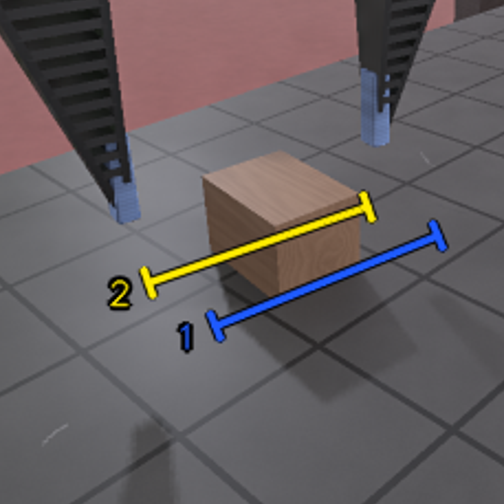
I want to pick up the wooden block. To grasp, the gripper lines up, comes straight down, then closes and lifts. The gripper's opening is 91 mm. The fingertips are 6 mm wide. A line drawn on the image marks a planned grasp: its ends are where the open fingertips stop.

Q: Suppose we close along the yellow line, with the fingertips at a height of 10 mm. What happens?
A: It's held firmly, and lifts cleanly.
